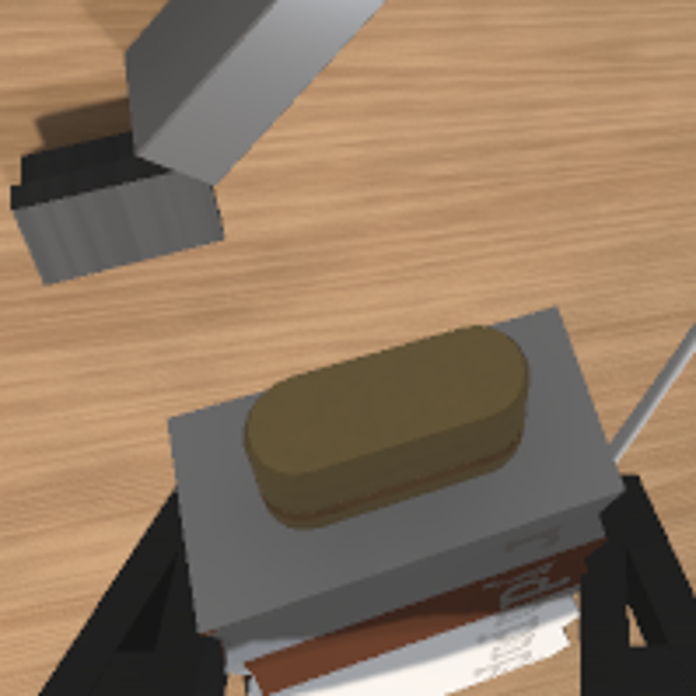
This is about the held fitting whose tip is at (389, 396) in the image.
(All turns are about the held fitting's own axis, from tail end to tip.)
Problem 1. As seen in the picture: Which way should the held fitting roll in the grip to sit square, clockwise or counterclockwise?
Clockwise
